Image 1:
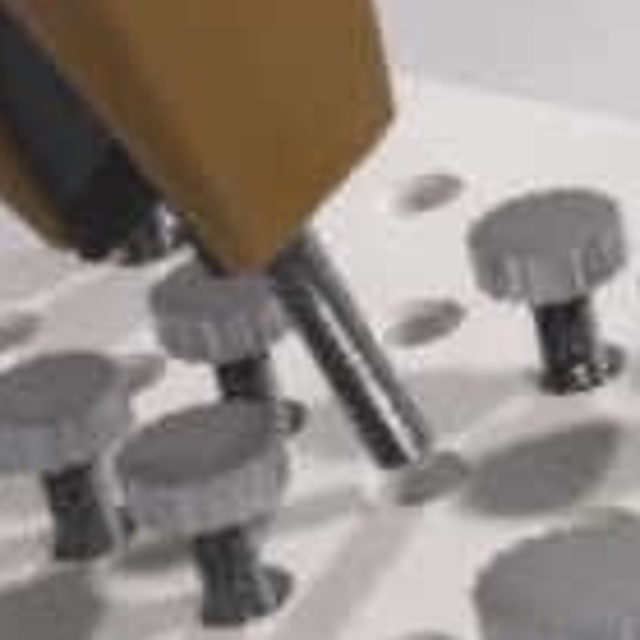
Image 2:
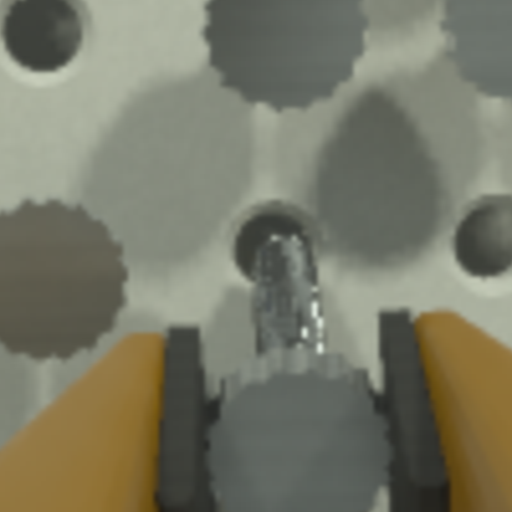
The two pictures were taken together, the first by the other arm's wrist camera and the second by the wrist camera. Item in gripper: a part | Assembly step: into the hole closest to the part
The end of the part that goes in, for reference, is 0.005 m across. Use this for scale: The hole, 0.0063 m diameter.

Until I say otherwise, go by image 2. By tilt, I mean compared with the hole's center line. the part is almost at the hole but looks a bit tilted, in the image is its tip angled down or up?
its tip is angled up.
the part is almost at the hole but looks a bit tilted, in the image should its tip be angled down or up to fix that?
its tip should be angled down.
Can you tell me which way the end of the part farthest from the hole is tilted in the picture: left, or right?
Left
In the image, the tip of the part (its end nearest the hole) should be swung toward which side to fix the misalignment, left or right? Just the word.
left
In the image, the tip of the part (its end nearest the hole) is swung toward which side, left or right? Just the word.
right
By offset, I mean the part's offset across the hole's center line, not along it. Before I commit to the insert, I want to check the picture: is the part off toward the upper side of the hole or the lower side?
It's off toward the lower side in the picture.
